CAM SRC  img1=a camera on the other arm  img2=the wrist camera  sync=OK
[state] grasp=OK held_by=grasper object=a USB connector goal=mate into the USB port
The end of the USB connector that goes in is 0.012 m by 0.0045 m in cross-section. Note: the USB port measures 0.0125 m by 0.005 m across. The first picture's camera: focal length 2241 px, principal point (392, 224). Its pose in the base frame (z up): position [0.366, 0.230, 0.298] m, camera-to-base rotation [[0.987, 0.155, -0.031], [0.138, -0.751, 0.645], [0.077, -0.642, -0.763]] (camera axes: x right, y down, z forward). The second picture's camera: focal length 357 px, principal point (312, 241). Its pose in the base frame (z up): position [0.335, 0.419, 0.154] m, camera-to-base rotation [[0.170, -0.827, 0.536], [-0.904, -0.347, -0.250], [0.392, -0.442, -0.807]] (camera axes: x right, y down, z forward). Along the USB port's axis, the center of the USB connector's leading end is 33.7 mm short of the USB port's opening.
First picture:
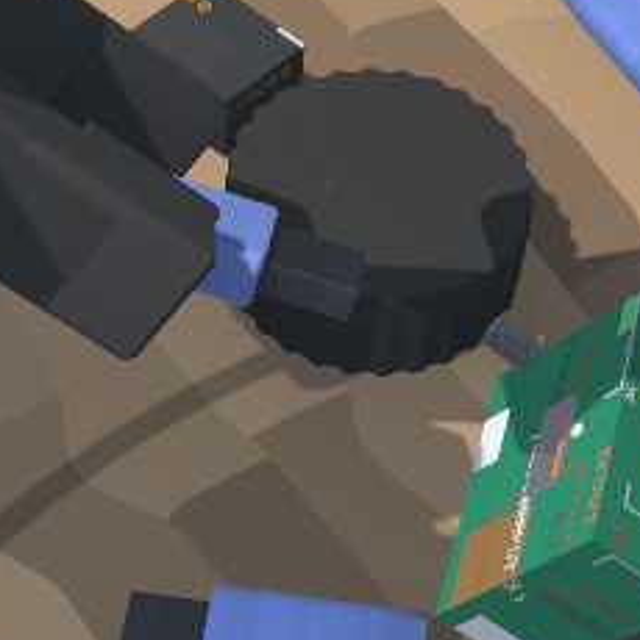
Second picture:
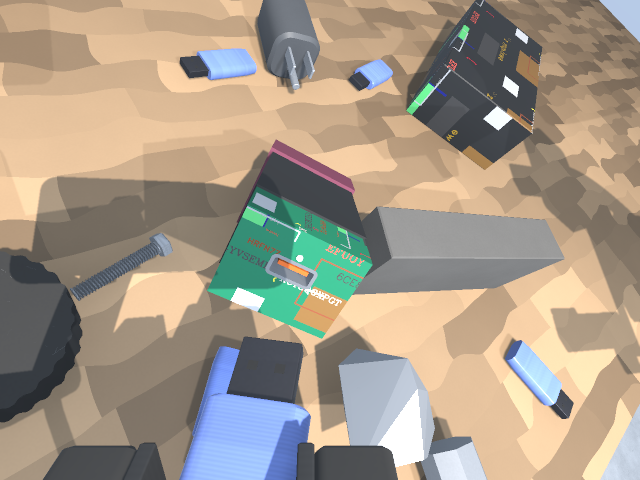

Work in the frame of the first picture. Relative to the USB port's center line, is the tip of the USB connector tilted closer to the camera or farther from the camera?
Closer

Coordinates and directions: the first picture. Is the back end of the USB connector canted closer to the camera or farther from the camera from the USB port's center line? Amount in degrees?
Farther, 16°

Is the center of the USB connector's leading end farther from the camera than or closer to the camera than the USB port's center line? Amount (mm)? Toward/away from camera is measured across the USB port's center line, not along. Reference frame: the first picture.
Farther, 0.6 mm

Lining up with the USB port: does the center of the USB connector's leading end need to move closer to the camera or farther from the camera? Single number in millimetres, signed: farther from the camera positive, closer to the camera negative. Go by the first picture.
-0.6

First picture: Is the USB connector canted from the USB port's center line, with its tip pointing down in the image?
No

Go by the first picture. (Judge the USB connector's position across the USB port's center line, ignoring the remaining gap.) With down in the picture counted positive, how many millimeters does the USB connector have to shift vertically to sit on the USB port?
3.0 mm

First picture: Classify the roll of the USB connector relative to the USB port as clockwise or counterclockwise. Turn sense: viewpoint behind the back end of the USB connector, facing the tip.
Counterclockwise
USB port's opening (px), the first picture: (551, 445)
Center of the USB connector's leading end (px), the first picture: (357, 286)
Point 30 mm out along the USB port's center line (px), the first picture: (368, 323)
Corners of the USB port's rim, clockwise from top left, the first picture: (548, 414), (573, 400), (555, 478), (530, 492)
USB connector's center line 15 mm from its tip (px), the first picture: (240, 250)
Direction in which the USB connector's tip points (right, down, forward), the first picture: [0.95, 0.30, 0.06]
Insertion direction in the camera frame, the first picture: [0.77, 0.54, 0.34]
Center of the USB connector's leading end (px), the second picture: (274, 344)
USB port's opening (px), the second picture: (291, 272)
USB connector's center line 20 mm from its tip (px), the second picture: (247, 455)
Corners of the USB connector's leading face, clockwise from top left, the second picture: (243, 335), (302, 343), (303, 353), (247, 346)
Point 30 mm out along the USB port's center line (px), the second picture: (284, 342)
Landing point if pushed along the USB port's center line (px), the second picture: (285, 264)
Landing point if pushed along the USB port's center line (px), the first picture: (563, 425)

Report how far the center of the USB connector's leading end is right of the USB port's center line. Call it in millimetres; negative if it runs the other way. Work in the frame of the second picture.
-2.0

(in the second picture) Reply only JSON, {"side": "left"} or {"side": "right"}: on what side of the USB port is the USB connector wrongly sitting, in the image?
{"side": "left"}
